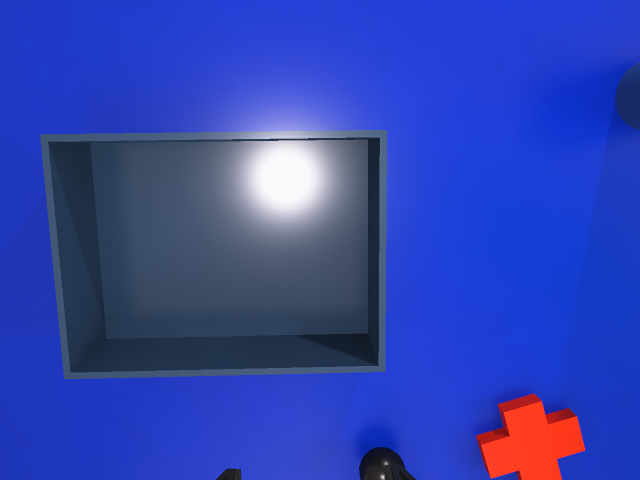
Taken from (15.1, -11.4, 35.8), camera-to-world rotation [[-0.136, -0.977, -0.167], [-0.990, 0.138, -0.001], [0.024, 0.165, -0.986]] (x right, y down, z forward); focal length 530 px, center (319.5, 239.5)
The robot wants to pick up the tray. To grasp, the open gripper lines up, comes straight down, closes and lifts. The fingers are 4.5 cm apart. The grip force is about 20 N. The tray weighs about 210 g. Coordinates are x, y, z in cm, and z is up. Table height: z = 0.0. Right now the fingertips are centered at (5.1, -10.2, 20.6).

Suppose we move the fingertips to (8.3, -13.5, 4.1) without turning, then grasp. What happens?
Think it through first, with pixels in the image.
Open fingertips: (319, 259) and (392, 257)
Their height above the table: 4.1 cm
Way in: clear.
The fingers overlap it by 1.9 cm from their tips.
Width at the pads: 0.3 cm
Once gripped, the pads press on it head-on.
Weight: about 210 g
Center of mass: (230, 246), 9.3 cm horizontally from the middle of where it's gripped
The pads can hold that.
Answer: It's held firmly, and lifts cleanly.

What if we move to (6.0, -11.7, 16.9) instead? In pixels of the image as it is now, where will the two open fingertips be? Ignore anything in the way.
(288, 394) and (406, 391)
